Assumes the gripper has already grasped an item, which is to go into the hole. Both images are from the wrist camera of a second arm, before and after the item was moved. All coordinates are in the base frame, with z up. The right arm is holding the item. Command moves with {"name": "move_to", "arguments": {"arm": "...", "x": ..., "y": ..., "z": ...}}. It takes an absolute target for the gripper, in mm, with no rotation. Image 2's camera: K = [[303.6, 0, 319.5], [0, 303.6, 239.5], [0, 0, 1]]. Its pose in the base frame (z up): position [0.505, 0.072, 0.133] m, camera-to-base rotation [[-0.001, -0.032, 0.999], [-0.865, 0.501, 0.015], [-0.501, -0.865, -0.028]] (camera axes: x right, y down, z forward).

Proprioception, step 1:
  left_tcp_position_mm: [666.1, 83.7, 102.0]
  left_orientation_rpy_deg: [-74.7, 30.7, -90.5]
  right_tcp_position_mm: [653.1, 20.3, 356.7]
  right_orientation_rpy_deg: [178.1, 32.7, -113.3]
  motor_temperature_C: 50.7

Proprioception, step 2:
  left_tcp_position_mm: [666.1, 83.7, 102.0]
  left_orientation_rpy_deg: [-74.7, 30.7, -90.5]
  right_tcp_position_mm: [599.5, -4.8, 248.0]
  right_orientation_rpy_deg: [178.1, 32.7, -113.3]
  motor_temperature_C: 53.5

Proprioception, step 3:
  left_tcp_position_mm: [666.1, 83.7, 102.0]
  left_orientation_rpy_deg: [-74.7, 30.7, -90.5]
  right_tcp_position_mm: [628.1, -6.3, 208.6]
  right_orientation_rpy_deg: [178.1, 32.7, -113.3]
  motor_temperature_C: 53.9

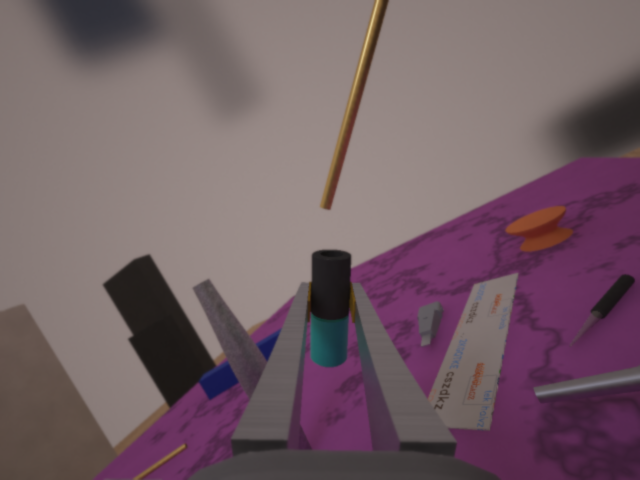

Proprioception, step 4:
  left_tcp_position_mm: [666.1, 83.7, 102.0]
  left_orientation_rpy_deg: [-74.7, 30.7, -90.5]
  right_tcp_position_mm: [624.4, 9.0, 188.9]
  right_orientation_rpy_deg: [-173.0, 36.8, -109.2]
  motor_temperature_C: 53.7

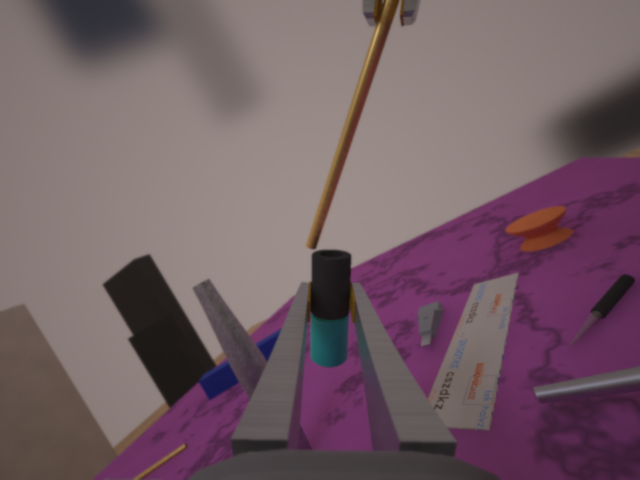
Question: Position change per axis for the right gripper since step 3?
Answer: [-3.7, 15.3, -19.7]
